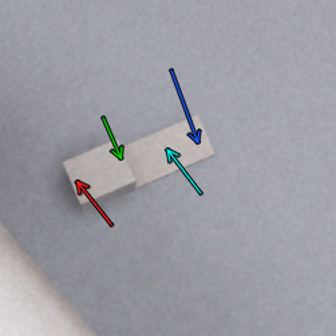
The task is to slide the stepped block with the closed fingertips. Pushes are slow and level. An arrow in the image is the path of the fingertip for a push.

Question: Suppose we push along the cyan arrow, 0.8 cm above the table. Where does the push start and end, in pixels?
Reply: From [200, 193] to [167, 149]

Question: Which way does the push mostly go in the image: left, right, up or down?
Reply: up

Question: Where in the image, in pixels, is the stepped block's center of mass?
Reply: [116, 170]

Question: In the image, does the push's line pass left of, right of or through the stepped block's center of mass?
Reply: Right of it

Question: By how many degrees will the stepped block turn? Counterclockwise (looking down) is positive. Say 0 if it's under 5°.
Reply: 21
